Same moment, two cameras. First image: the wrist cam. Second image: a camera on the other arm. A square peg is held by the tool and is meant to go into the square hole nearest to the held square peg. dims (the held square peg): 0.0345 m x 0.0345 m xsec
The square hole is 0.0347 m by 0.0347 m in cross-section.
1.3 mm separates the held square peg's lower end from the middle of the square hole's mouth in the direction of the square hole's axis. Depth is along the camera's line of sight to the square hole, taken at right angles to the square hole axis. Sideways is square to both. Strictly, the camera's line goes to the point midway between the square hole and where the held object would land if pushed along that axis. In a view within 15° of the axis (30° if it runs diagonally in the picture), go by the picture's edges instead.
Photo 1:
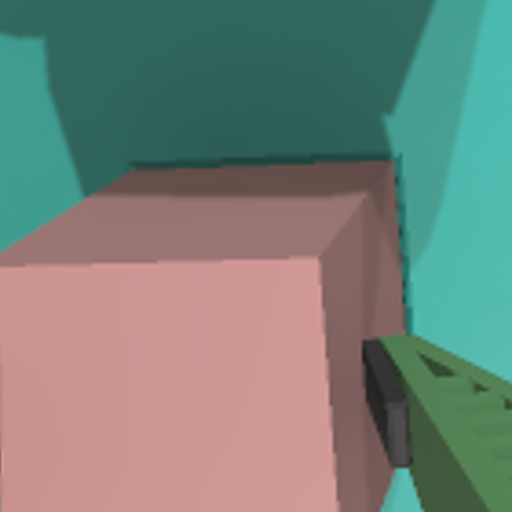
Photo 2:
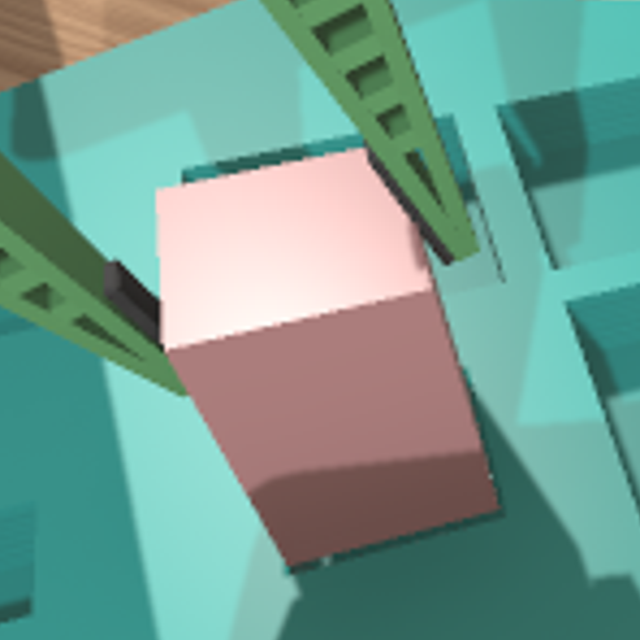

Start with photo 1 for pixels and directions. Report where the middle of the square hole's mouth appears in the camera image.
(272, 294)

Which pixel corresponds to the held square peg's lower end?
(270, 297)

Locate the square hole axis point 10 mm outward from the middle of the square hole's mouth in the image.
(254, 317)

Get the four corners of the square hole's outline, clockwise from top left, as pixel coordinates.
(132, 168), (395, 157), (414, 423), (155, 425)

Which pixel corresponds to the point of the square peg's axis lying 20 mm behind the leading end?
(231, 345)

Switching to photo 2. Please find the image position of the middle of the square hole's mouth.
(382, 465)

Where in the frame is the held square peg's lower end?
(380, 460)

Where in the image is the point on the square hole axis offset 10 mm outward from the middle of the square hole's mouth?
(366, 426)

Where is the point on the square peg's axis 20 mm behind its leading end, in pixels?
(346, 378)

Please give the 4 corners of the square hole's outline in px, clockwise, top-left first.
(270, 419), (464, 371), (502, 514), (289, 572)

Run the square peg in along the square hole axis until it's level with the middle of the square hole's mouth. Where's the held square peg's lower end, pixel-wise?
(382, 465)

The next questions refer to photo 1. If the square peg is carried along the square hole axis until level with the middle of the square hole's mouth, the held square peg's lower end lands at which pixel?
(272, 294)

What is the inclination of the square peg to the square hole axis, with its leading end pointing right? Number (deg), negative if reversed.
0.0
